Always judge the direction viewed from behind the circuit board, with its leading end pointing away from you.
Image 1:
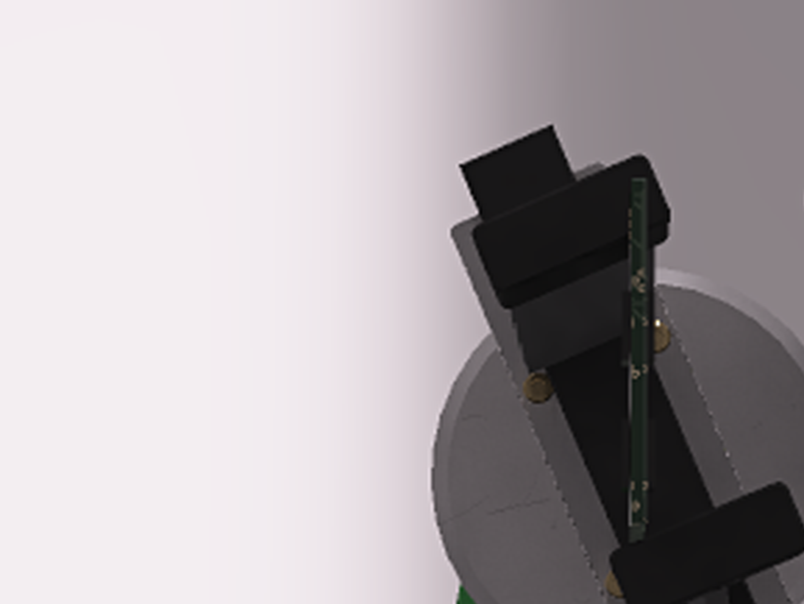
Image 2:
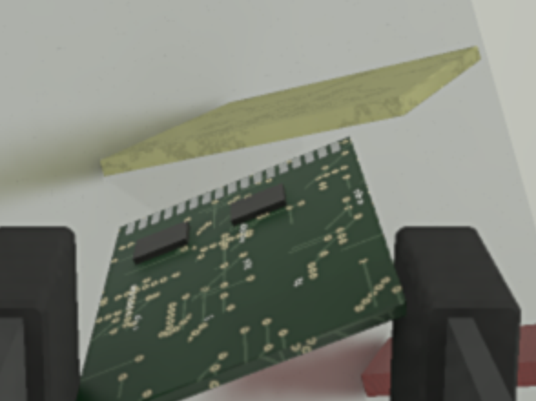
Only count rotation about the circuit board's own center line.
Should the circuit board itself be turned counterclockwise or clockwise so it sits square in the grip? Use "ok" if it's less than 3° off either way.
clockwise

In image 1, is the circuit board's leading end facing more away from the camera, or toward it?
toward
